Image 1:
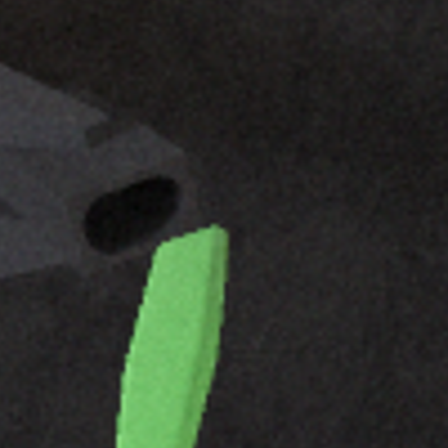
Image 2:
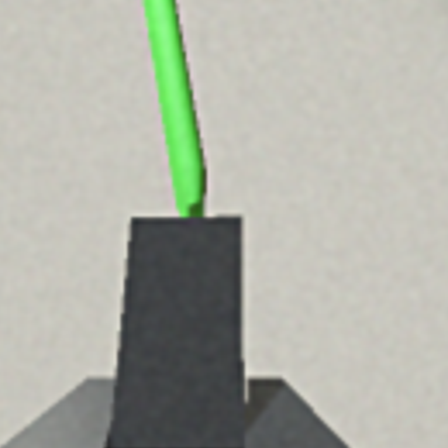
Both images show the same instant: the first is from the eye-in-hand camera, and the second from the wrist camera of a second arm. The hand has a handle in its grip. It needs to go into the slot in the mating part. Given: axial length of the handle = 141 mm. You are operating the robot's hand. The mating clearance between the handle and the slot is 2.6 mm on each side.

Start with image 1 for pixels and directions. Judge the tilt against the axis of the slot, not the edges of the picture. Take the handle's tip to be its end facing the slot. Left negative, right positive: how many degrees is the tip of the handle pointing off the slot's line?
21.1°

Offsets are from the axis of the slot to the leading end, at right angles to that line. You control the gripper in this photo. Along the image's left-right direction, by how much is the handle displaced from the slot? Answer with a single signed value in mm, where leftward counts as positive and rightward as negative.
-3 mm

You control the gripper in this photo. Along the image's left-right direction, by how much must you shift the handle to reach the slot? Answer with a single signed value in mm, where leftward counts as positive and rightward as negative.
+3 mm

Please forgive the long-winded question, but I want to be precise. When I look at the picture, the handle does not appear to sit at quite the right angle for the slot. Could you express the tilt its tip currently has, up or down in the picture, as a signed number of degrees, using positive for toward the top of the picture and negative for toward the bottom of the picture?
-2.9°

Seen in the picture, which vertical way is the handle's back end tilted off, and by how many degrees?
Up, 2.9°

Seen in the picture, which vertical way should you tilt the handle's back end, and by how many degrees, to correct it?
Down, 2.9°
